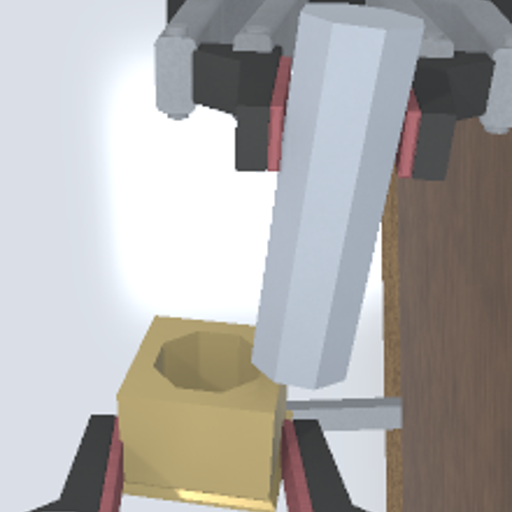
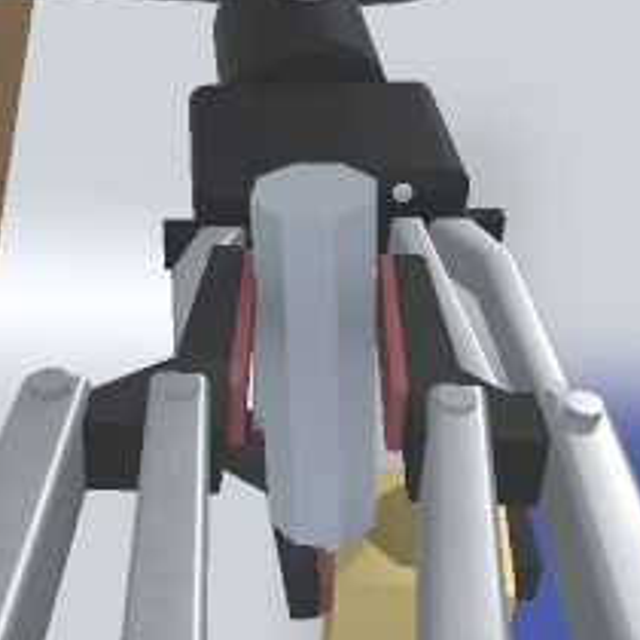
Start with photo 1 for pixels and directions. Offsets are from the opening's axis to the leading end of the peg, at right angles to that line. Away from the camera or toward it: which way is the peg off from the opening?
toward

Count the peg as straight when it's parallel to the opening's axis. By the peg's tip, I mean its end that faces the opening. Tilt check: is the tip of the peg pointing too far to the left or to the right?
left

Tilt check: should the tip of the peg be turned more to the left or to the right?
right

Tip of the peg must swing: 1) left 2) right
2

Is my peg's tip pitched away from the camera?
No.

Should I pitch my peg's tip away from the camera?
Yes.

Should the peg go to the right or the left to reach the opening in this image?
The left
